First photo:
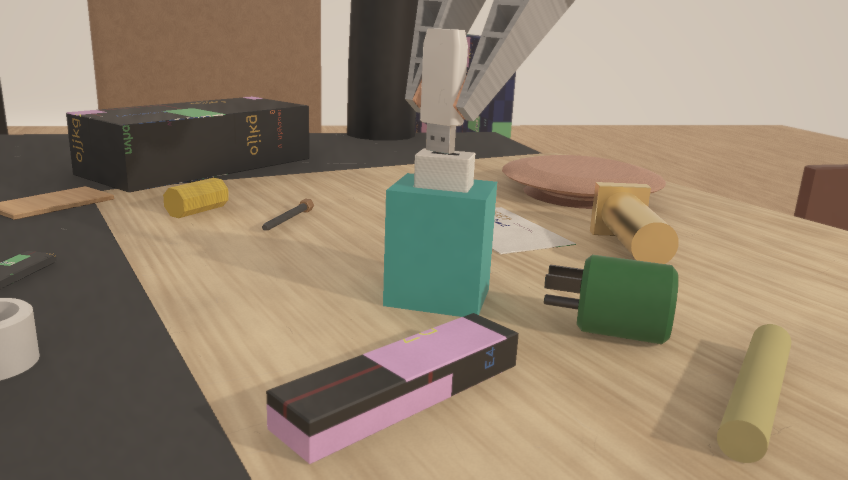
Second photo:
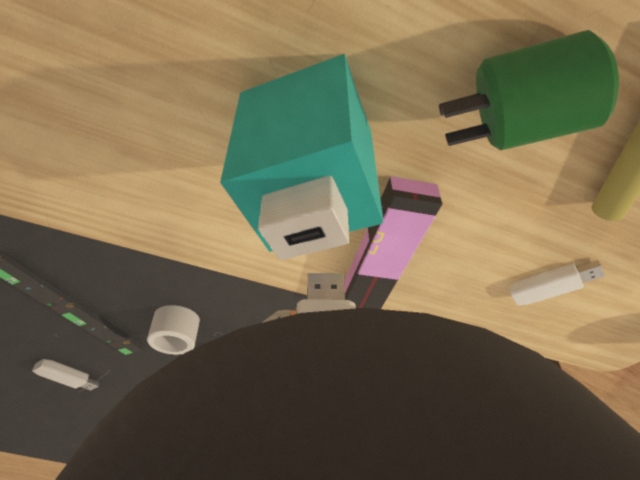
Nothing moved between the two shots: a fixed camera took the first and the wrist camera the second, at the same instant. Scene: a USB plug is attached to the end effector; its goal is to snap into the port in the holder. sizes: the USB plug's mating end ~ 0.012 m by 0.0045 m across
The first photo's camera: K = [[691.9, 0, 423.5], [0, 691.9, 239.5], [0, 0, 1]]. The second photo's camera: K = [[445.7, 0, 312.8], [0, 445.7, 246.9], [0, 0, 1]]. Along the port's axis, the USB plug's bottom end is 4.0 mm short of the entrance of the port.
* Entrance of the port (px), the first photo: [445, 153]
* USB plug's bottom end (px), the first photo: [440, 151]
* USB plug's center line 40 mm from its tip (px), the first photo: [444, 54]
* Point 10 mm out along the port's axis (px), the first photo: [446, 131]
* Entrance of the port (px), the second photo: [304, 236]
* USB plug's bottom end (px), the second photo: [325, 276]
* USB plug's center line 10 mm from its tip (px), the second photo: [325, 301]
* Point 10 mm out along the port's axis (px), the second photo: [303, 261]
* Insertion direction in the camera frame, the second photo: [0.01, -0.75, 0.66]
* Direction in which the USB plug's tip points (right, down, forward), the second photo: [0.01, -0.75, 0.66]
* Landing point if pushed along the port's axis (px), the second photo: [325, 267]
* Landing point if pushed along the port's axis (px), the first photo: [439, 160]
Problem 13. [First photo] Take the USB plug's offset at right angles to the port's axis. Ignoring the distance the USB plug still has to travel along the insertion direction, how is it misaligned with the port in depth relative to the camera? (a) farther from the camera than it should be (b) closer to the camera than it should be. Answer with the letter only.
b
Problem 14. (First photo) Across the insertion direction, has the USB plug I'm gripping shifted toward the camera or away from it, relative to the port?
It has shifted toward the camera.
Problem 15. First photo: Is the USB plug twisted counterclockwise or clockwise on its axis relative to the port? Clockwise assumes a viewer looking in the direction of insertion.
Clockwise
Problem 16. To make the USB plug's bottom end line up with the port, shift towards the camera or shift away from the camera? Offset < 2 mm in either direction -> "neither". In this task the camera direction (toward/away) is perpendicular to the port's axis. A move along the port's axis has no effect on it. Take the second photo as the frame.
Towards
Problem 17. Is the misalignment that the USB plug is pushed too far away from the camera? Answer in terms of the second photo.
Yes
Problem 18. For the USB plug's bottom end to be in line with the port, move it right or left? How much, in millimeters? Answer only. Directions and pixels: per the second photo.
Left, 6.9 mm
